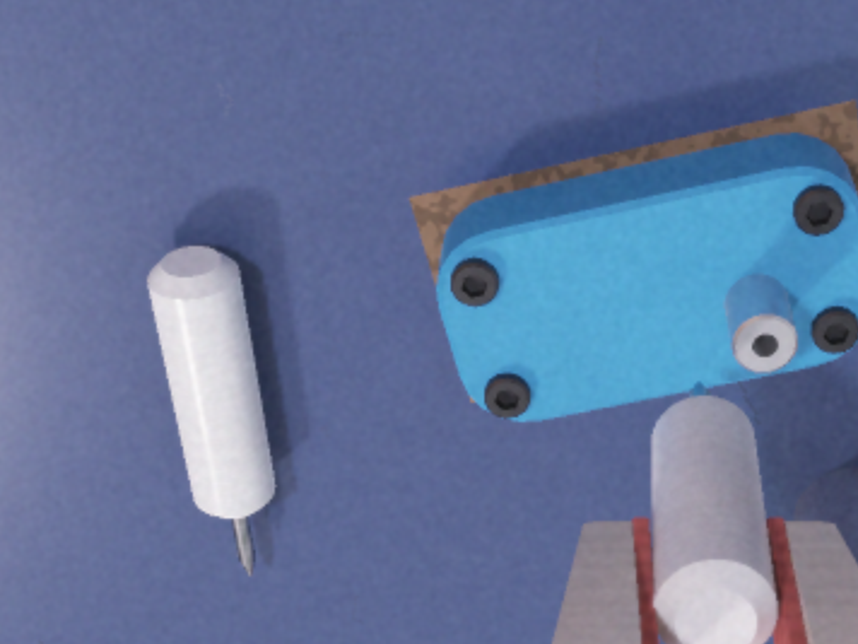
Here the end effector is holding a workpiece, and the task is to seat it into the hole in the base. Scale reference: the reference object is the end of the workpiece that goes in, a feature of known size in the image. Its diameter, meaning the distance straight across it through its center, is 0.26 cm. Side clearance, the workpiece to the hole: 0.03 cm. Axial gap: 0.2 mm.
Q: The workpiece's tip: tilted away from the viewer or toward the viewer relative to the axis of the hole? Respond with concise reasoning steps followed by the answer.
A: If it were straight, the workpiece would be seen about 30° from end-on
It's seen about 24° from end-on
Its rear end leans 30 - 24 = 6° toward the viewer, so its tip points away from the viewer
=> Away
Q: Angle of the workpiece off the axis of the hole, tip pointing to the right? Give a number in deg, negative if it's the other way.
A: 1
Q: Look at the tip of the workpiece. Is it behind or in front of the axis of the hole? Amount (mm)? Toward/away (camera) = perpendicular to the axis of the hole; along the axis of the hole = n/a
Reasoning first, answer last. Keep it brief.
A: Tip at (698, 382), hole at (765, 345)
Gap along the axis ≈ 0.2 mm
Pushed straight in, it lands at (698, 381)
Its miss has a component of 22.9 px away from the viewer
Scale that way ≈ 7.29 px/mm
Offset = 22.9 / 7.29 = 3.1 mm
=> 3.1 mm behind
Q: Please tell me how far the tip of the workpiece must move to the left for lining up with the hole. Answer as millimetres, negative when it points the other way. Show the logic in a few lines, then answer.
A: Tip at (698, 382), hole at (765, 345)
Gap along the axis ≈ 0.2 mm
Pushed straight in, it lands at (698, 381)
Its miss has a component of 71.7 px to the left
Scale that way ≈ 8.43 px/mm
Offset = 71.7 / 8.43 = 8.5 mm
=> -8.5
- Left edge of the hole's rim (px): (752, 348)
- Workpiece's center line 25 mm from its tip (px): (705, 479)
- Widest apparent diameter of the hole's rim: 27 px
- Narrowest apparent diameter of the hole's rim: 23 px
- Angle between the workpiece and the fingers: 6°
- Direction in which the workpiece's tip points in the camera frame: [0.04, -0.51, 0.86]
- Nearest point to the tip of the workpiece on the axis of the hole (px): (765, 346)
